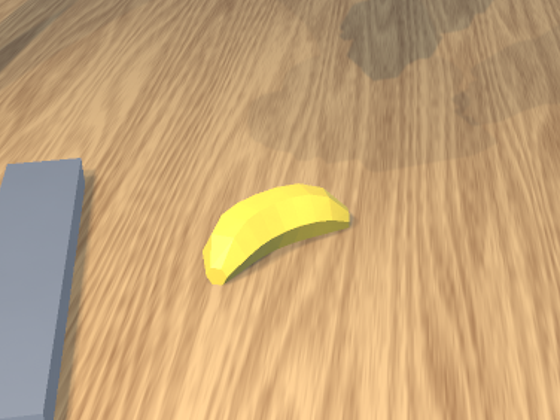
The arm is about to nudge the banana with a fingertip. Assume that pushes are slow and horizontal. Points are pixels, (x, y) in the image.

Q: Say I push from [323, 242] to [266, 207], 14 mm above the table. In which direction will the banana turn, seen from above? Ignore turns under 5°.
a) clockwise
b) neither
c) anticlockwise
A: c
